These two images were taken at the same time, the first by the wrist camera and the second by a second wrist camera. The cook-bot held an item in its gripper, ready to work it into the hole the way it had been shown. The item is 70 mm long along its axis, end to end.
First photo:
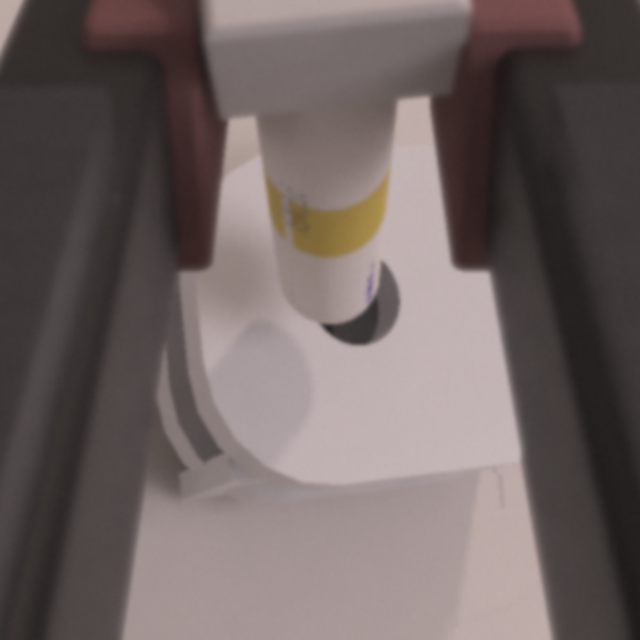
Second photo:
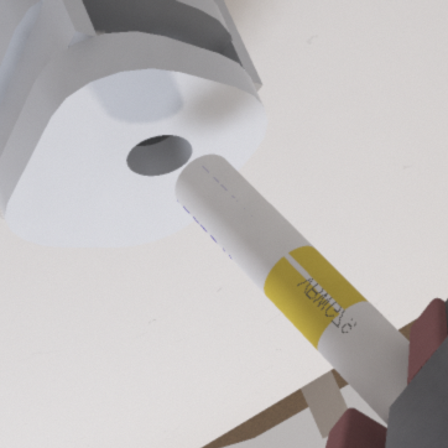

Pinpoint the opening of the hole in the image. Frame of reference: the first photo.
x=354, y=295
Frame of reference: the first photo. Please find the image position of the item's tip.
x=328, y=273
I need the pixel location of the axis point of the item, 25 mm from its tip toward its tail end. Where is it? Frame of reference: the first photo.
x=327, y=191
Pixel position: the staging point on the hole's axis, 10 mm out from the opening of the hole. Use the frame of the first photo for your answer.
x=389, y=272
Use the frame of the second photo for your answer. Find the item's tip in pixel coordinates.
x=203, y=182
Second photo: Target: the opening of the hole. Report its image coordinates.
x=160, y=156
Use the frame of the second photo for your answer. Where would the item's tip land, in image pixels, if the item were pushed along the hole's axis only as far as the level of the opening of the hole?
x=180, y=130
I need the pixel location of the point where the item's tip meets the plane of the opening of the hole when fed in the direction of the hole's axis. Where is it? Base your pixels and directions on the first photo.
x=297, y=295
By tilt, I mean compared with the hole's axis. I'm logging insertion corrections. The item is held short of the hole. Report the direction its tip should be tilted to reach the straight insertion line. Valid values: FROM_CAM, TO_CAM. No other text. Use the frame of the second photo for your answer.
TO_CAM
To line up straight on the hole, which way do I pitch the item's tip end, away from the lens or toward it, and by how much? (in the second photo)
Toward the lens, 13.0°
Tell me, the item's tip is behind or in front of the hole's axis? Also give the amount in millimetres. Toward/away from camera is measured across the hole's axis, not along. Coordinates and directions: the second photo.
in front, 5 mm
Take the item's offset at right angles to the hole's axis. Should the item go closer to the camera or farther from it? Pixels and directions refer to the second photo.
Farther
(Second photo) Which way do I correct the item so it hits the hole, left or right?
left
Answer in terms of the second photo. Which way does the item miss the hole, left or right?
right
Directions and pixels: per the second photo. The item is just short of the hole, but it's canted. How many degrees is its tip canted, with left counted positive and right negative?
+16.5°
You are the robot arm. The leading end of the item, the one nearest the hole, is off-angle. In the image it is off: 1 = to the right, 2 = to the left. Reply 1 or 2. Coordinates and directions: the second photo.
2
